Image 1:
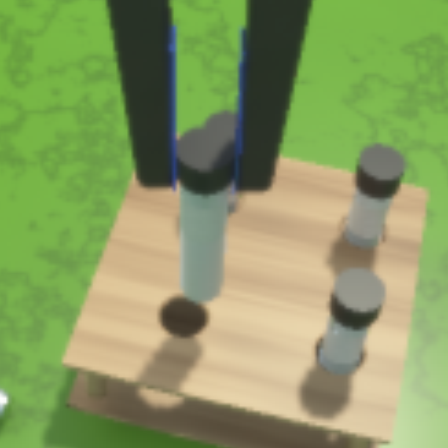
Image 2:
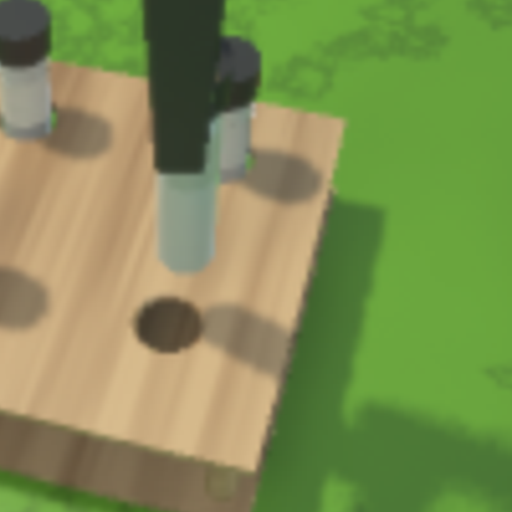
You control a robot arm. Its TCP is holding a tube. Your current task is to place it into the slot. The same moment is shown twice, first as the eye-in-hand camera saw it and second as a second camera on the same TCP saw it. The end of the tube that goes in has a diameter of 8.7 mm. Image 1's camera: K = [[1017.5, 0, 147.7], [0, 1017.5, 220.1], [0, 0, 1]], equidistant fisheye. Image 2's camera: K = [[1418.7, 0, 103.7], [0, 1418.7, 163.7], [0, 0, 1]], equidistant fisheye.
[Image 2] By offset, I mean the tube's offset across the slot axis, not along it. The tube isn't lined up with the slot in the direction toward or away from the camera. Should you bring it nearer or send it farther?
Nearer
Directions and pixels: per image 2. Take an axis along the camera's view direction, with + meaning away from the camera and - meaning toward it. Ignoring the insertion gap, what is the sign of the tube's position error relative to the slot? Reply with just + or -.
+
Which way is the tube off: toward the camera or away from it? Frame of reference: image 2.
Away from the camera, 3 mm.
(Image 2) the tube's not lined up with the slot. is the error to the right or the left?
to the right
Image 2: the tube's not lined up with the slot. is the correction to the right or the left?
to the left
